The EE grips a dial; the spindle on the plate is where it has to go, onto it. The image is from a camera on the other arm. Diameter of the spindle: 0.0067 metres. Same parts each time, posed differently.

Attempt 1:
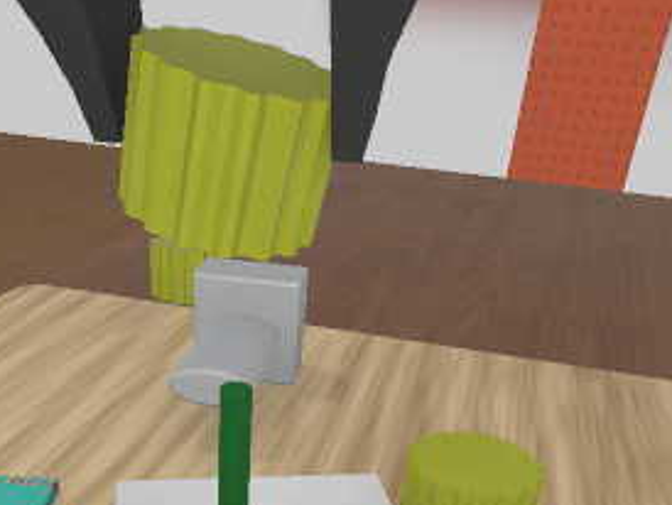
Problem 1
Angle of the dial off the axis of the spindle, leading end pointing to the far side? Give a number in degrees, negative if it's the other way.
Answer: +9
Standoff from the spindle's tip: 33.1 mm

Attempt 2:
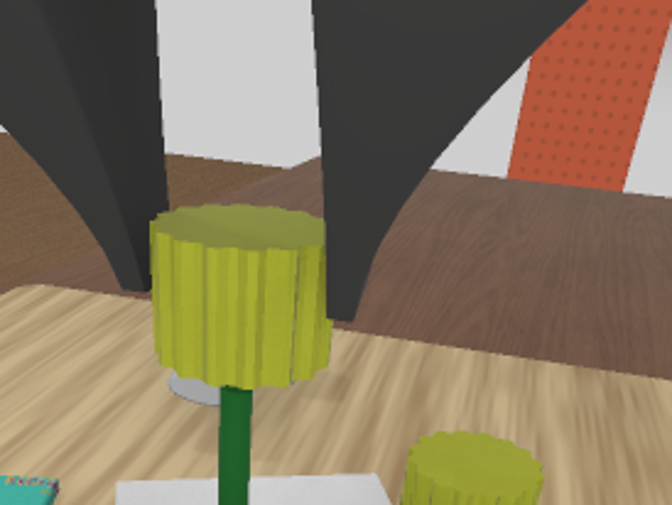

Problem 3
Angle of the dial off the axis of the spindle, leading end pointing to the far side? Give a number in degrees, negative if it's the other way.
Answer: 0
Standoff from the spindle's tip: 7.4 mm

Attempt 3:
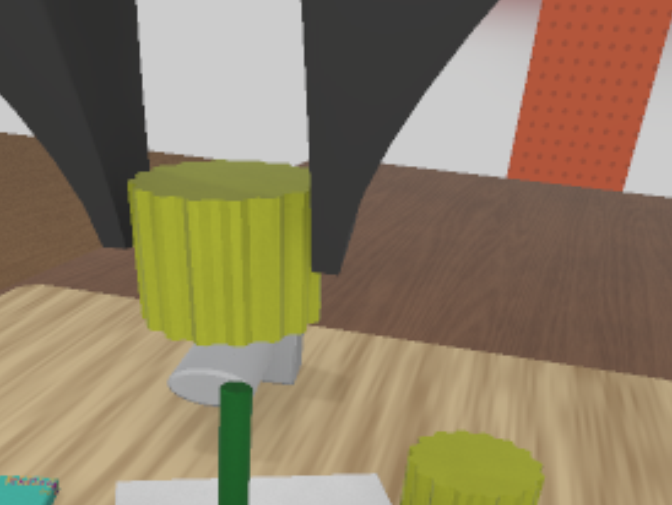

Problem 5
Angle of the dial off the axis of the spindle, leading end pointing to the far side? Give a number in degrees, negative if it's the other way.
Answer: +1
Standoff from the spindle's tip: 14.7 mm

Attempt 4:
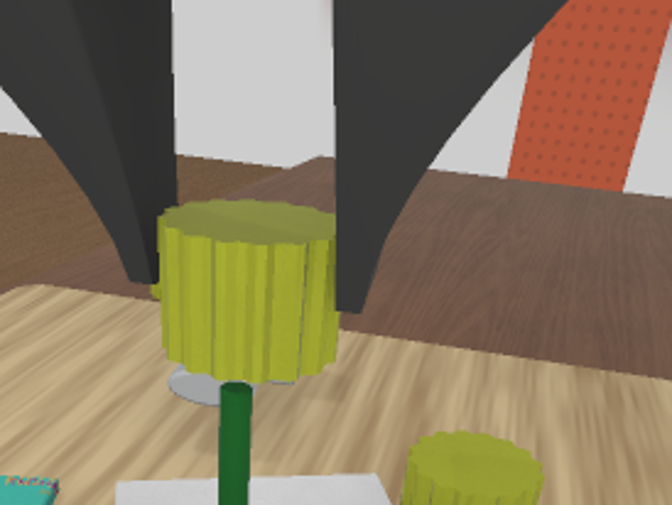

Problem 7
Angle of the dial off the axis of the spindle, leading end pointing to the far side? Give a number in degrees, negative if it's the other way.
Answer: 0
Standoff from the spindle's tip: 8.1 mm

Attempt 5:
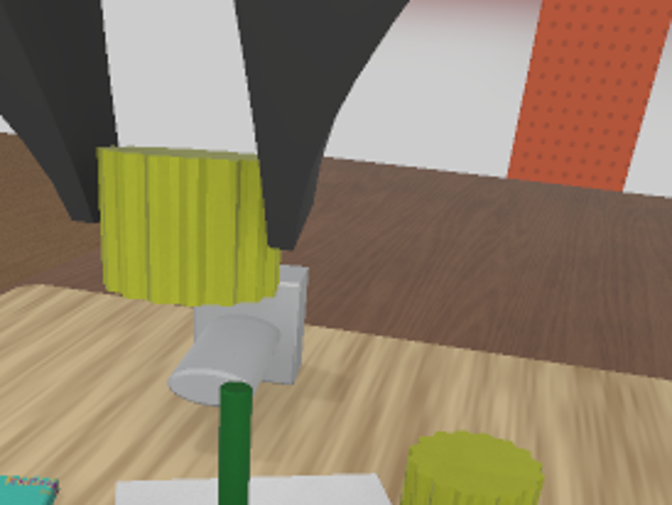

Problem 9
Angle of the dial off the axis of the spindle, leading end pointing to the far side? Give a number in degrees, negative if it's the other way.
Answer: -6
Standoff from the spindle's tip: 17.0 mm

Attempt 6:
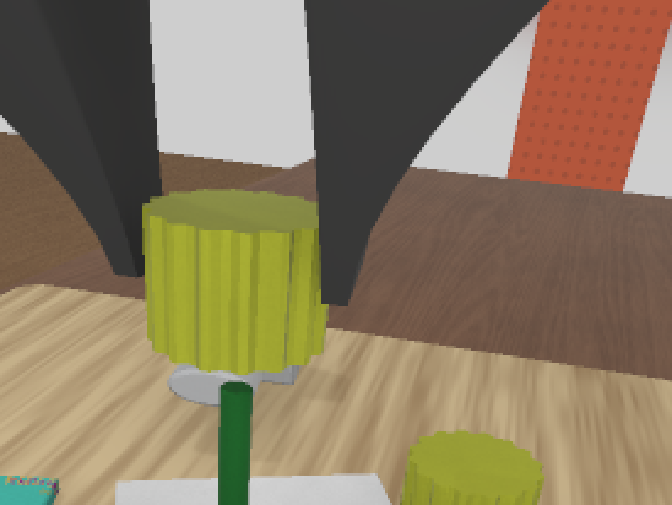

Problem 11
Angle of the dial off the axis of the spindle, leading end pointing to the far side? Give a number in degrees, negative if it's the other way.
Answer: 0
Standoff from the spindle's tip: 9.9 mm

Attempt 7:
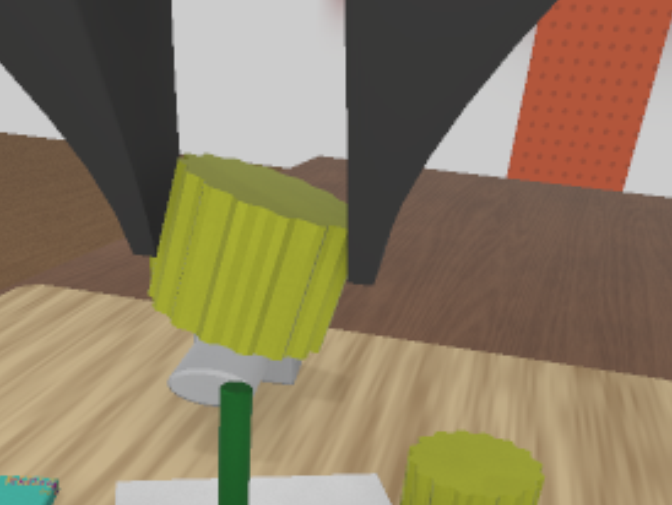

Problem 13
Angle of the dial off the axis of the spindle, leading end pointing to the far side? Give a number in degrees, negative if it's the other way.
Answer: +2
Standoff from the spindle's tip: 14.3 mm
